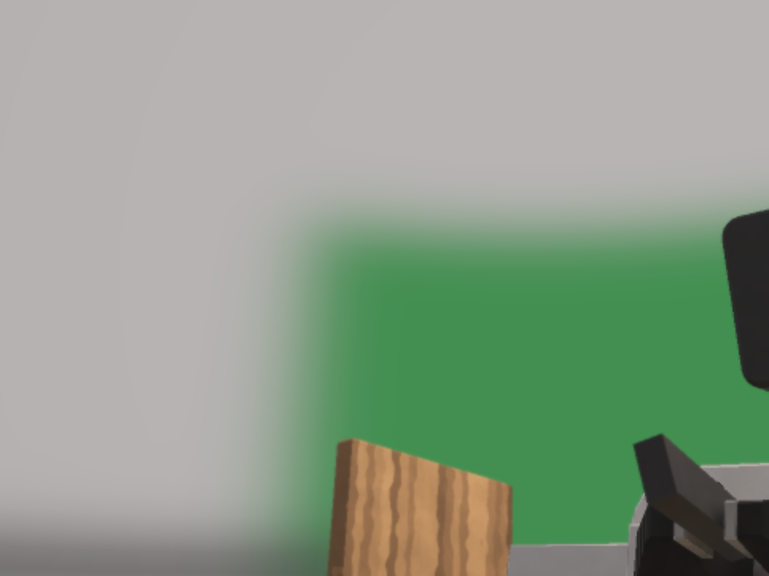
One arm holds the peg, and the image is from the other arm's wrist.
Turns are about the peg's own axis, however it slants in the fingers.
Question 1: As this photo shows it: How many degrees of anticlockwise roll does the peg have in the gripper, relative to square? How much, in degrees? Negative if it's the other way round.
18
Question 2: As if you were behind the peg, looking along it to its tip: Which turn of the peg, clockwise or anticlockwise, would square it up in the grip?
anticlockwise
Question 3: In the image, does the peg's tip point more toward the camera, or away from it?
toward
